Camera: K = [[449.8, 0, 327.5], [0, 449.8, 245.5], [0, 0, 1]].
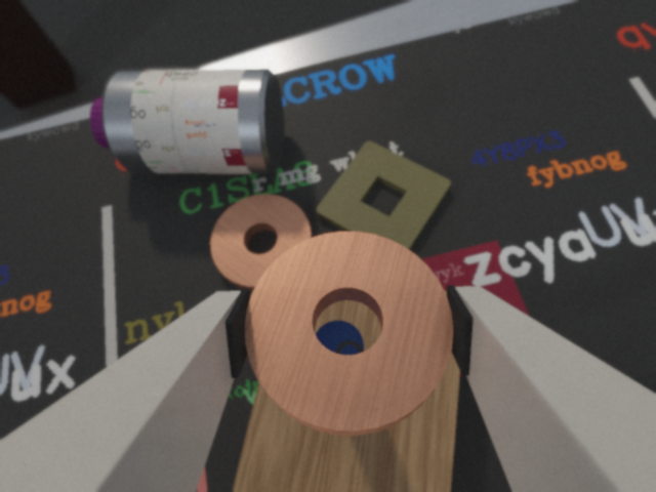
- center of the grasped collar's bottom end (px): (348, 331)
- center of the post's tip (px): (337, 345)
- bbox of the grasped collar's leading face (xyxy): [251, 247, 446, 435]
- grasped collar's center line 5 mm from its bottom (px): (347, 324)
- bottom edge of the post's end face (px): (338, 372)
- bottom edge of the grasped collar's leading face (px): (349, 435)
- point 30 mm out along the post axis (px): (327, 313)
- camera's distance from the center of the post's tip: 11.0 cm
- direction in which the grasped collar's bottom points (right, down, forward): [0.05, 0.49, 0.87]
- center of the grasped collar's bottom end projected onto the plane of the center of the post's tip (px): (348, 335)
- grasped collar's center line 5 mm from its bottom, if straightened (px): (347, 326)
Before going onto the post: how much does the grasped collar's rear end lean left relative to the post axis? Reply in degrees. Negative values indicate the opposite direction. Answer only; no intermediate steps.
-2
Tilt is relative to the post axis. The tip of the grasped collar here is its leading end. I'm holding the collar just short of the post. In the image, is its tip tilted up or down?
Down
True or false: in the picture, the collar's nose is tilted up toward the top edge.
False
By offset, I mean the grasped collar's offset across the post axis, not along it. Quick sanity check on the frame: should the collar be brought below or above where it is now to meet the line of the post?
Below
